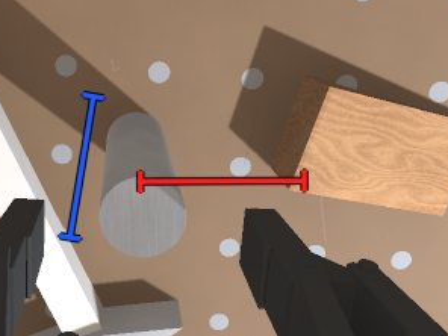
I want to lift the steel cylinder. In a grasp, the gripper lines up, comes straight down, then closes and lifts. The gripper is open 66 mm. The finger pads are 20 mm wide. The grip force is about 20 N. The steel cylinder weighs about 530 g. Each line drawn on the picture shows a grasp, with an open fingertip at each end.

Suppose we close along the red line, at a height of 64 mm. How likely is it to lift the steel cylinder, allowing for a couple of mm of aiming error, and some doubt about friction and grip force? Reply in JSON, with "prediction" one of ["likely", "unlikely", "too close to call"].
{"prediction": "unlikely"}
